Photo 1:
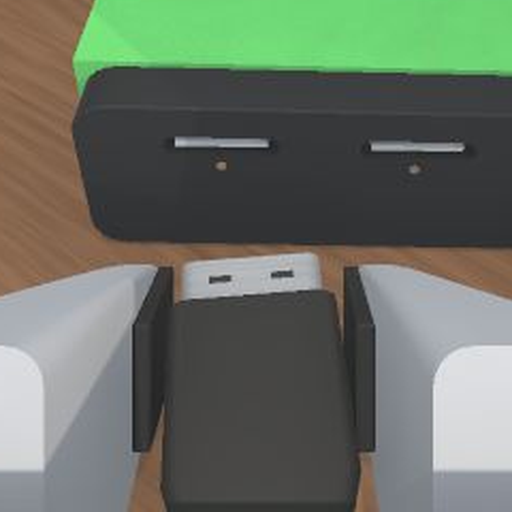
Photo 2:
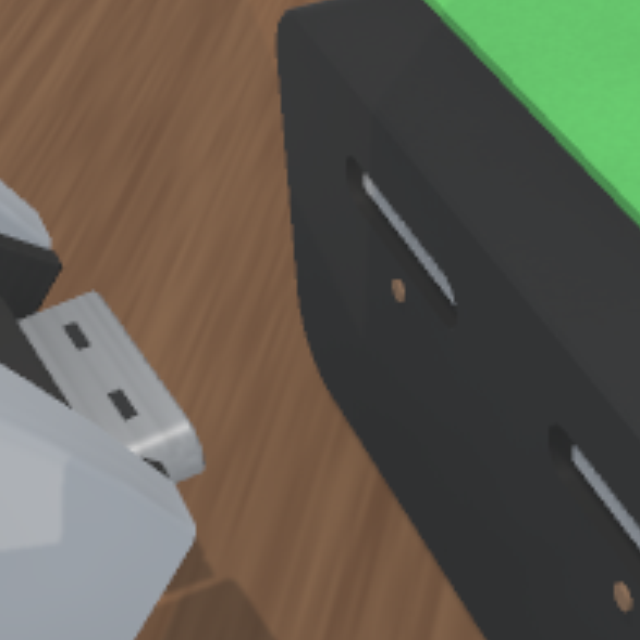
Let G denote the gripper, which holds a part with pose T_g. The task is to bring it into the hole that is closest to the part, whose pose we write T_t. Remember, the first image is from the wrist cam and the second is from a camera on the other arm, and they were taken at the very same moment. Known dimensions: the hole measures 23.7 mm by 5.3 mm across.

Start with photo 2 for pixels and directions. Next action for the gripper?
Swing the part's rear end 6° toward the top of the picture, pivoting on its tip. Roll it 2° clockwise, as seen from its rear end. Move the part 0.51 cm toward the top of the picture and 0.45 cm further from the camera. Then guide it straight in.
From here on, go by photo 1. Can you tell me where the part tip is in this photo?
[250, 263]
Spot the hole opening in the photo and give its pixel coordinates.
[221, 147]
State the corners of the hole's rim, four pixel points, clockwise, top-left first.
[161, 137], [280, 139], [279, 157], [163, 154]
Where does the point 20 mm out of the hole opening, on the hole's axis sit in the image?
[213, 235]
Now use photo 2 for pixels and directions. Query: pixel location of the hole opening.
[398, 238]
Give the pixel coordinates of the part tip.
[147, 375]
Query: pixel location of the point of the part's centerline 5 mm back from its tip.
[89, 400]
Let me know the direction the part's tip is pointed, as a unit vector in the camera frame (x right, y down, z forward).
[0.89, -0.34, 0.30]
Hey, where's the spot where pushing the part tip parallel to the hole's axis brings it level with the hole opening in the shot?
[430, 292]
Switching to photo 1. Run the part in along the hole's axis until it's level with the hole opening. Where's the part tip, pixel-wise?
[254, 151]
